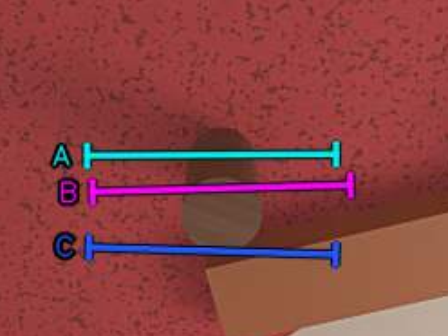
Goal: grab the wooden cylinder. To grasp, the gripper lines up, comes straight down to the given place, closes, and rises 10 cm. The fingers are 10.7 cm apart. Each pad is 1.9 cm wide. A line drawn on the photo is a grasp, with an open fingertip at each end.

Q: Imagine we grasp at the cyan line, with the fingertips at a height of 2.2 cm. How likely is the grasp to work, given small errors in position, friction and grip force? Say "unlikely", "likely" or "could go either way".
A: likely
